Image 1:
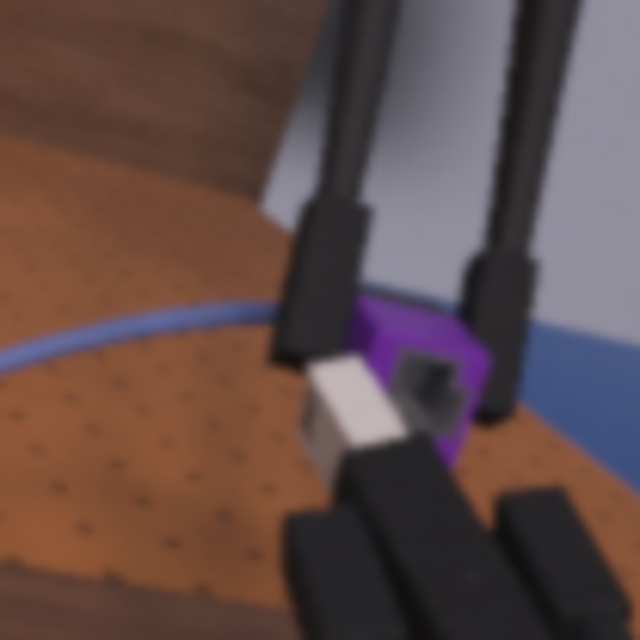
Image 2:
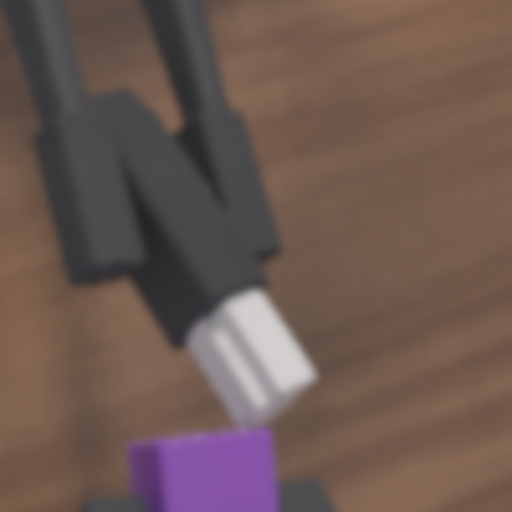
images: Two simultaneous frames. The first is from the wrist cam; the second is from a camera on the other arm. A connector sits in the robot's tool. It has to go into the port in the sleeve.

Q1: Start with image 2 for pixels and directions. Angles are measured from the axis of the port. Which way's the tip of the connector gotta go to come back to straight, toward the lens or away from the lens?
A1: Away

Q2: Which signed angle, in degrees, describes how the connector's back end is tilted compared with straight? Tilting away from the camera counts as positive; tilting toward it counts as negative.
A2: +12°

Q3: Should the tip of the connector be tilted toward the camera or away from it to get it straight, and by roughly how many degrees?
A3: Away from the camera, 12°

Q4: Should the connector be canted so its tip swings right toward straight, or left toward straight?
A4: Left

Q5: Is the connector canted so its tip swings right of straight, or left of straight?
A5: Right

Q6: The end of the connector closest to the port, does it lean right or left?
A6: It leans right.

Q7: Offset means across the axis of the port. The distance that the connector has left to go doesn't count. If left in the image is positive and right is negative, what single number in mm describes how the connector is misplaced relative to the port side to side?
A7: -12 mm

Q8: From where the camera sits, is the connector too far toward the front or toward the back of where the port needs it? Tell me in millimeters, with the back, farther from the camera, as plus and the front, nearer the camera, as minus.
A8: +5 mm

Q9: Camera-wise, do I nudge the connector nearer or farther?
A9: nearer

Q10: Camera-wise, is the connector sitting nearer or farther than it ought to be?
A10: farther
